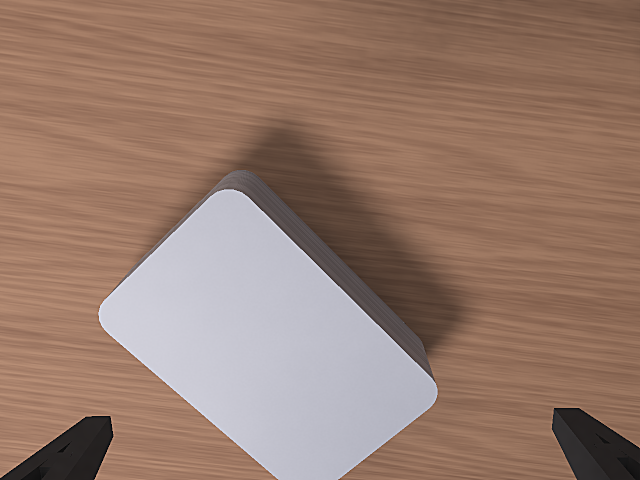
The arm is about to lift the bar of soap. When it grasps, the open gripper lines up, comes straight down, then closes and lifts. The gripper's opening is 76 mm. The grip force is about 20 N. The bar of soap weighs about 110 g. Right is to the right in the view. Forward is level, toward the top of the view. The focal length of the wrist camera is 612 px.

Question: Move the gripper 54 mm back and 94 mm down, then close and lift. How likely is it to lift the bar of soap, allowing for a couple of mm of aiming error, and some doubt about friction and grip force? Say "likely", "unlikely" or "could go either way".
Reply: unlikely

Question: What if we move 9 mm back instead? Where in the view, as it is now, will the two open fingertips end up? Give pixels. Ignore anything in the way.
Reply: (117, 467) and (547, 460)
